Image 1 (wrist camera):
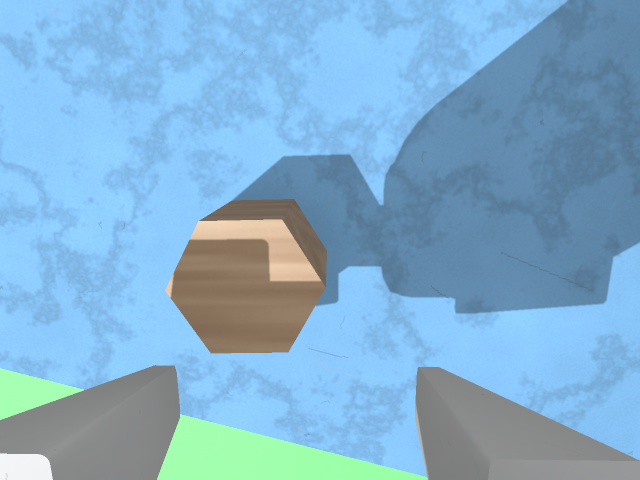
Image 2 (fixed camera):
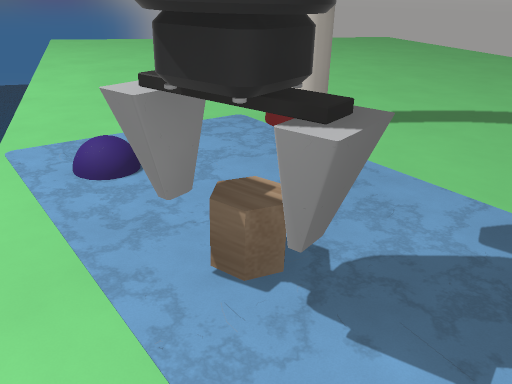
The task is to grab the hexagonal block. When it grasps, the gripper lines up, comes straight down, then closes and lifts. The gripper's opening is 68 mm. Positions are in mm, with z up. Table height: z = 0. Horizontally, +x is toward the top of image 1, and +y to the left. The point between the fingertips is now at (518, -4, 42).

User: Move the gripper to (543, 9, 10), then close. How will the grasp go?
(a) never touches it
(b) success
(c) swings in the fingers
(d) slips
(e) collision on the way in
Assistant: b

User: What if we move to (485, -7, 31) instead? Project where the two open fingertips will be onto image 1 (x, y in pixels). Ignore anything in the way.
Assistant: (208, 460) and (415, 463)
